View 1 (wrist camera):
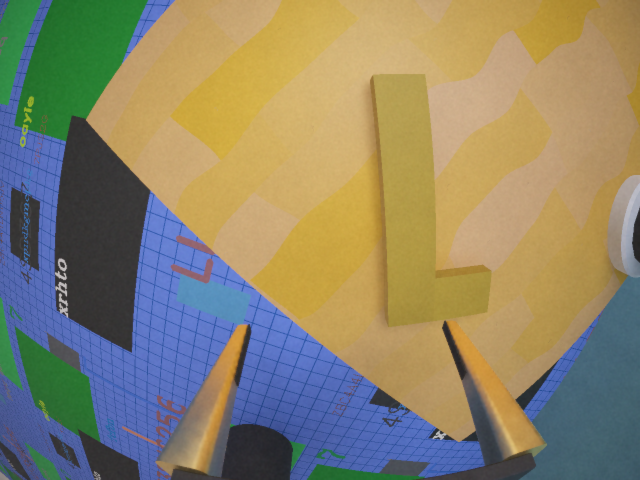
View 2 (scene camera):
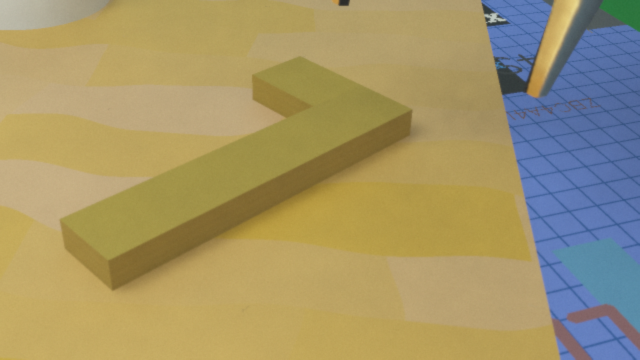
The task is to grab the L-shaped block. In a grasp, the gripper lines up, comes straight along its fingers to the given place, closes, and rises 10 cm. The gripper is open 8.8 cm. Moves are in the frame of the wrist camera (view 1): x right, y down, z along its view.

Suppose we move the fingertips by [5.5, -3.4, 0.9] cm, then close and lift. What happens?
The fingers miss it, and close on air.

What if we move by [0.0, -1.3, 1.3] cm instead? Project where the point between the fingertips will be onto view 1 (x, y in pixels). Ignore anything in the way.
[346, 294]

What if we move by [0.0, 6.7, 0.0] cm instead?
[345, 448]
